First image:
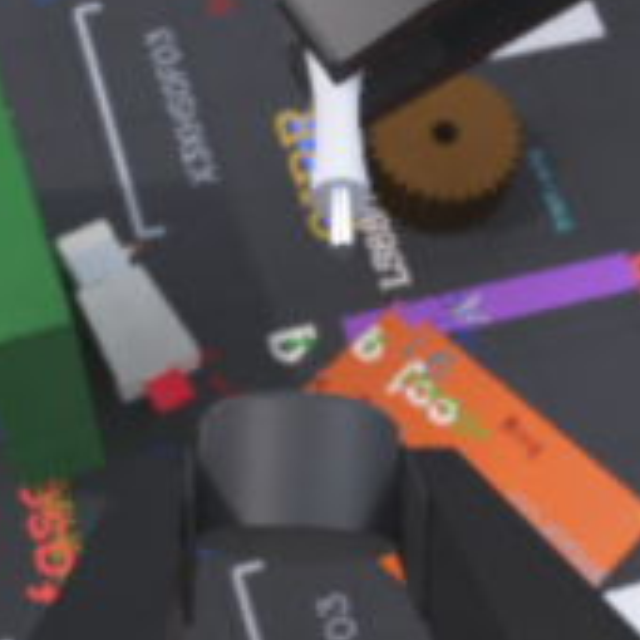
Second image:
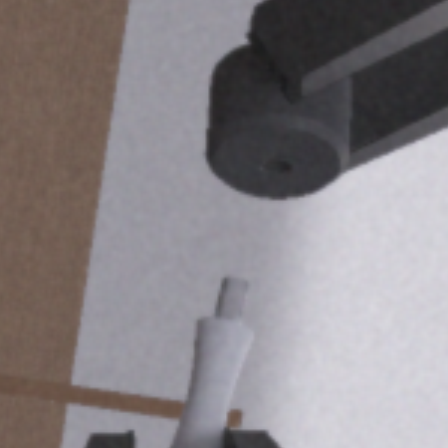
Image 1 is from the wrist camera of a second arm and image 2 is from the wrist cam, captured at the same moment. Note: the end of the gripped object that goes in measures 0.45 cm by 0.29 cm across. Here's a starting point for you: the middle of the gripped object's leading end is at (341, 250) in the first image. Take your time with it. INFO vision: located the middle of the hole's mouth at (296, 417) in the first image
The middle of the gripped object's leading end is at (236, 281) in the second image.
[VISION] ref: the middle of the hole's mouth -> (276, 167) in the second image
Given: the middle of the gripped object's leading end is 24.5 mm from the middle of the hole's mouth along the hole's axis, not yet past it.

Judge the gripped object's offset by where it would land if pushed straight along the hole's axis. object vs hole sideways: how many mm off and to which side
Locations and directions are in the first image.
4.9 mm, right
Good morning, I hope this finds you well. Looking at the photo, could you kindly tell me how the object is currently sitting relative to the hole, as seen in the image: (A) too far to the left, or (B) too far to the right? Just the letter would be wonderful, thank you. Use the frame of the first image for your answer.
B
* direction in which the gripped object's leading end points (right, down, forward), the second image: [0.22, -0.94, 0.26]
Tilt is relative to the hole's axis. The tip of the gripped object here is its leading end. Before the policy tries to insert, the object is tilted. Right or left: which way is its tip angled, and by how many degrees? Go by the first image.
Right, 3 degrees
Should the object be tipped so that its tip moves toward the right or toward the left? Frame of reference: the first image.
Its tip should move toward the left.
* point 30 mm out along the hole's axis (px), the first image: (305, 191)
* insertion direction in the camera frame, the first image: [-0.04, 0.97, -0.23]
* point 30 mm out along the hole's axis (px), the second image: (269, 328)
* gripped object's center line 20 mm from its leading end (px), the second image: (208, 399)
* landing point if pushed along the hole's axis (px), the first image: (335, 431)
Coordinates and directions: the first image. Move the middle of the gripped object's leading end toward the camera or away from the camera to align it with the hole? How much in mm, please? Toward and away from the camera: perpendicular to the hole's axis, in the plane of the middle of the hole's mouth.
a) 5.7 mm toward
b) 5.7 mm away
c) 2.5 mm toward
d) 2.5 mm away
a
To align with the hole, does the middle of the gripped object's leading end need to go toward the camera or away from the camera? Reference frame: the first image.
toward
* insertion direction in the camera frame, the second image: [0.06, -0.95, 0.32]
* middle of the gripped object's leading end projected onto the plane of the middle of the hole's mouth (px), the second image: (243, 148)
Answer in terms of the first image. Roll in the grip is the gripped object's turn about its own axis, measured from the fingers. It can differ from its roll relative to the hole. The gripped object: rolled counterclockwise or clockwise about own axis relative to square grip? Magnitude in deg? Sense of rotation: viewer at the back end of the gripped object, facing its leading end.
counterclockwise, 1°
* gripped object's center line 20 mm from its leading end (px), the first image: (337, 125)
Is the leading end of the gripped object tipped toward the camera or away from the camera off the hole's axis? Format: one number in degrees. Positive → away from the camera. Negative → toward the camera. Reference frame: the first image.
-9
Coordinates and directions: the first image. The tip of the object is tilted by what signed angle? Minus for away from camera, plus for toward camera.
+9°
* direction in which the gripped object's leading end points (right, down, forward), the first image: [0.02, 0.92, -0.39]
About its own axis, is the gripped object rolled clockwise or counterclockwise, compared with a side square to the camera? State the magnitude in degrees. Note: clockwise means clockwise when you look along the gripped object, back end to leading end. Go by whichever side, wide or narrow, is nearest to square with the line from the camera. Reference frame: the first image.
Can't tell exactly from this view: probably between 24° clockwise and 27° counterclockwise. I'd look again from closer, or from another side.
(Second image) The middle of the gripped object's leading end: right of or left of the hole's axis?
left
